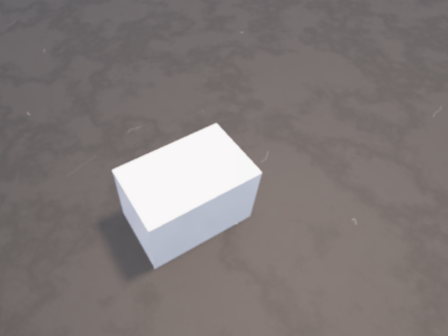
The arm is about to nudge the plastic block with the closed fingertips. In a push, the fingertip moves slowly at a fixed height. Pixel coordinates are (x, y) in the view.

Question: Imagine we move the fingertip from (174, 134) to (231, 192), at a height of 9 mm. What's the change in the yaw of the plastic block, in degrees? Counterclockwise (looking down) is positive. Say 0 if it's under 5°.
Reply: -53
